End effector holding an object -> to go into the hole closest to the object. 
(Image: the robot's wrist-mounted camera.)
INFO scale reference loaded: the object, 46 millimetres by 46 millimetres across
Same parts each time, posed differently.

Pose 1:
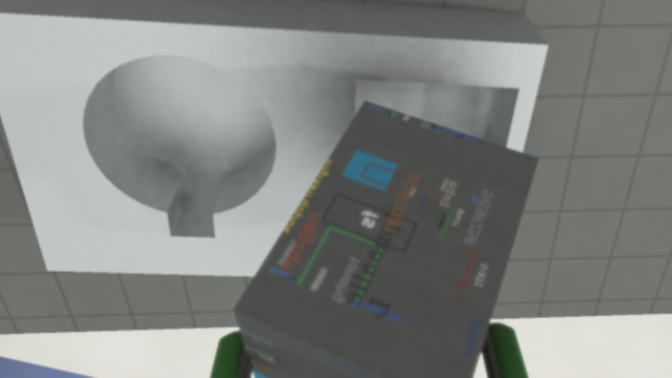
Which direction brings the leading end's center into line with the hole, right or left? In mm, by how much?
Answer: 0.7 mm left

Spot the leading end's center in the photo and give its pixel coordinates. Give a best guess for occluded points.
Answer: (437, 183)

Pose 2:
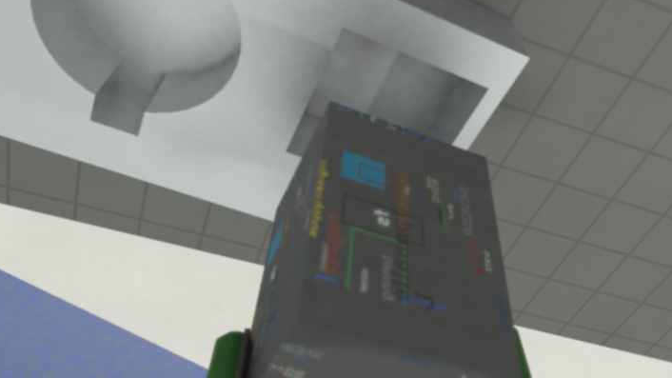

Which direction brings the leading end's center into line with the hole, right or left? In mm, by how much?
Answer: 2.6 mm right

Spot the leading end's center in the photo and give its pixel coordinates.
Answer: (376, 183)

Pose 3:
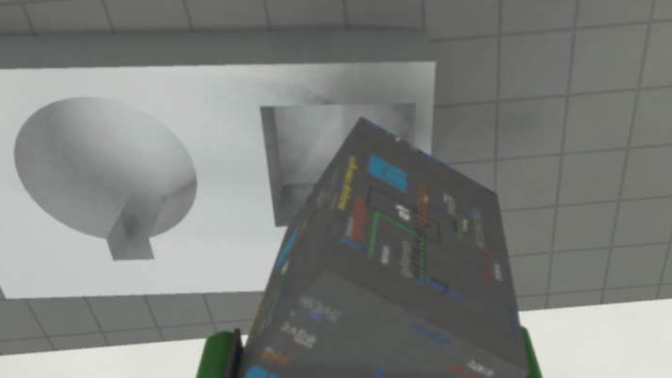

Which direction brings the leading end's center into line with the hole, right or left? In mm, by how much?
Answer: 14.7 mm left

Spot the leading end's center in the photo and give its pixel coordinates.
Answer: (388, 210)

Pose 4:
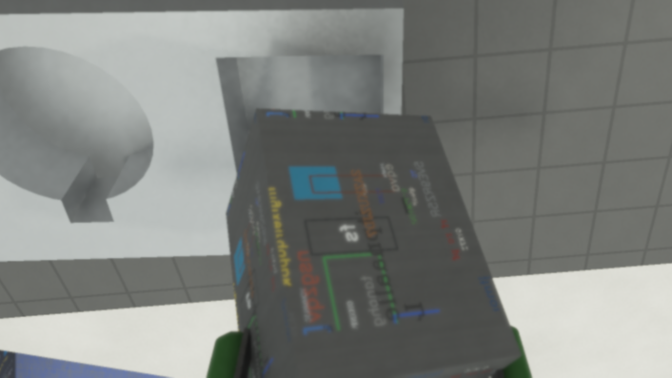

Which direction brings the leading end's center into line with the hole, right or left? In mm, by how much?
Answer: 6.2 mm left

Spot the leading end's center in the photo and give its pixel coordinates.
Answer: (323, 165)

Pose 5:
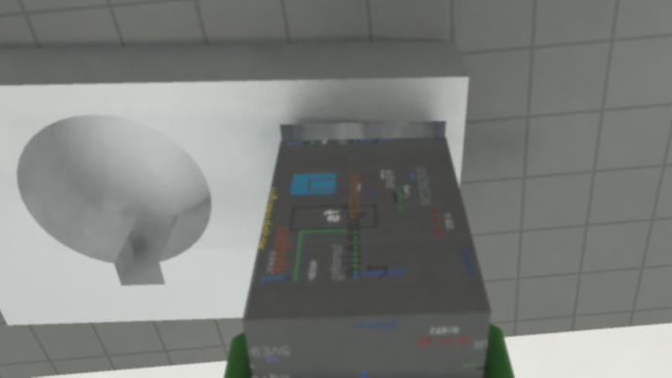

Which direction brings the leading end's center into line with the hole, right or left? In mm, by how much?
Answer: 0.0 mm

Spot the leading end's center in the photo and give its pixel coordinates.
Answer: (365, 204)

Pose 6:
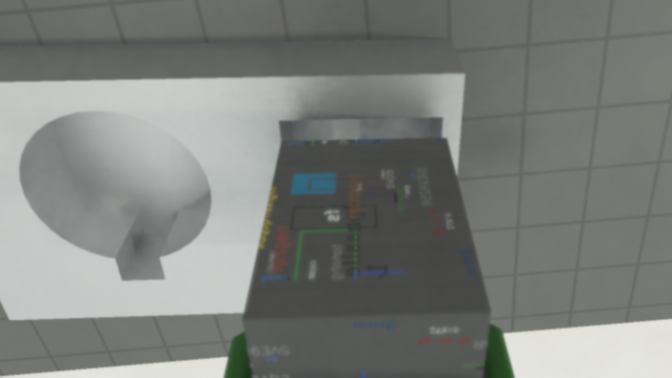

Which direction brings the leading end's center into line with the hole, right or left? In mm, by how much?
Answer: 0.8 mm left

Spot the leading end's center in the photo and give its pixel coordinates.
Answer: (365, 204)
